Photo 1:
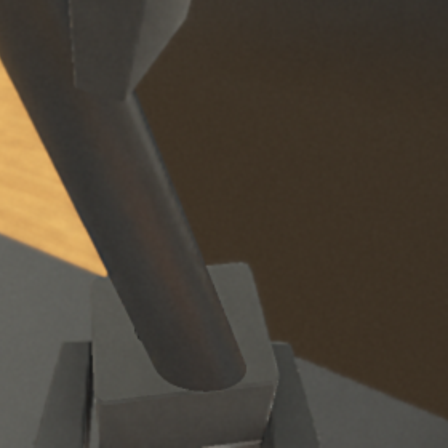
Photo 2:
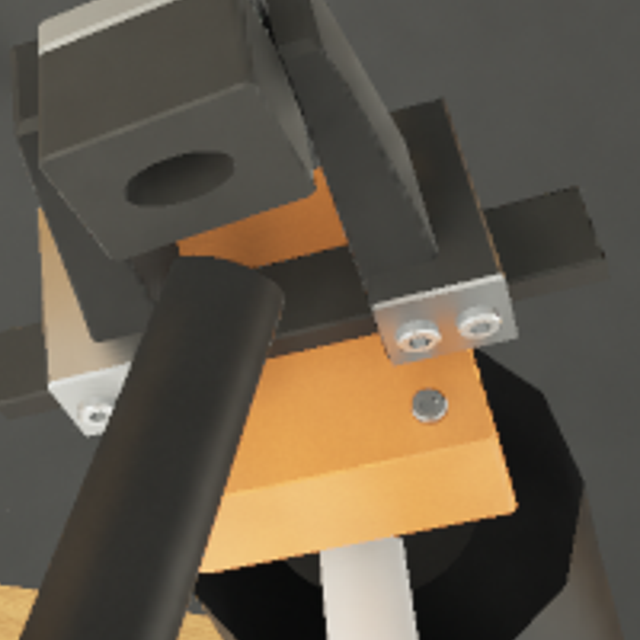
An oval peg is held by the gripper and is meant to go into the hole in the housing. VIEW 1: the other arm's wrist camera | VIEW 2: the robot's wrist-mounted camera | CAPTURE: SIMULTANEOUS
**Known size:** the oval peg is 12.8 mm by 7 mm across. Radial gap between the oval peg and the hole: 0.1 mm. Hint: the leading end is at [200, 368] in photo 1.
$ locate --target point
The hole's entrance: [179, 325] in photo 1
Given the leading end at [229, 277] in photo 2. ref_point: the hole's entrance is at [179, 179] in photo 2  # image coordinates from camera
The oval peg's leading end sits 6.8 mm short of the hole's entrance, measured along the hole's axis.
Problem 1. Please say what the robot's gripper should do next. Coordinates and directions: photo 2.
Swing the oval peg's back end 21° right and 5° to the far side, pivoting on its leading end. Roll it 30° counterclockwise, as seen from its back end. Shift the oval peg 4.1 mm left and 9.1 mm to the near side. Then slide it straight in.
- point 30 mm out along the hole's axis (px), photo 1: [189, 185]
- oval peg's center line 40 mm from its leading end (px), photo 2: [110, 605]
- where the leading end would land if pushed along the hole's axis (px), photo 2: [223, 230]
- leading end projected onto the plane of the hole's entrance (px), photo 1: [197, 394]
